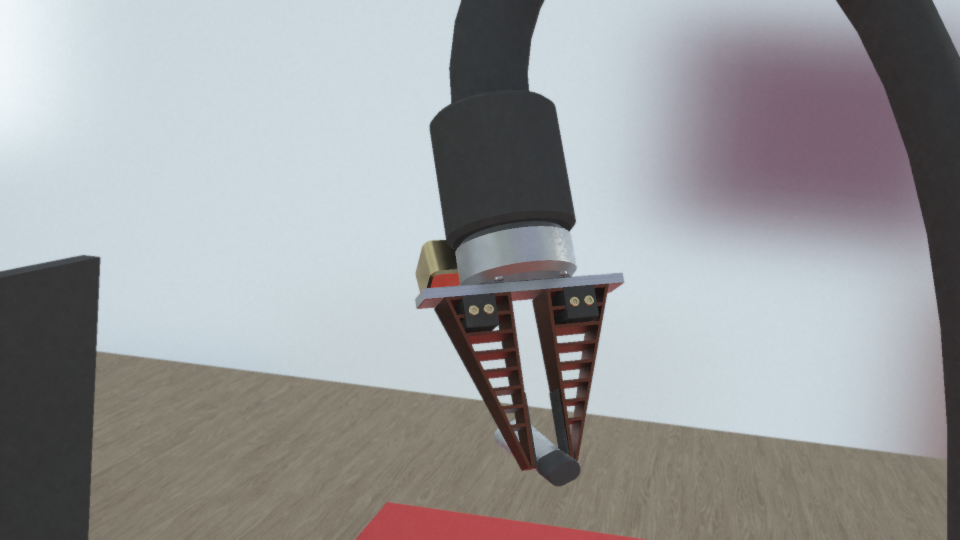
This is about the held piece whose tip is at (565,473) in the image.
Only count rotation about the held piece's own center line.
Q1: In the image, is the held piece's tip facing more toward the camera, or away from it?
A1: toward
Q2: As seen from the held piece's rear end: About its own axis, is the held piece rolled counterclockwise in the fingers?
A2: no
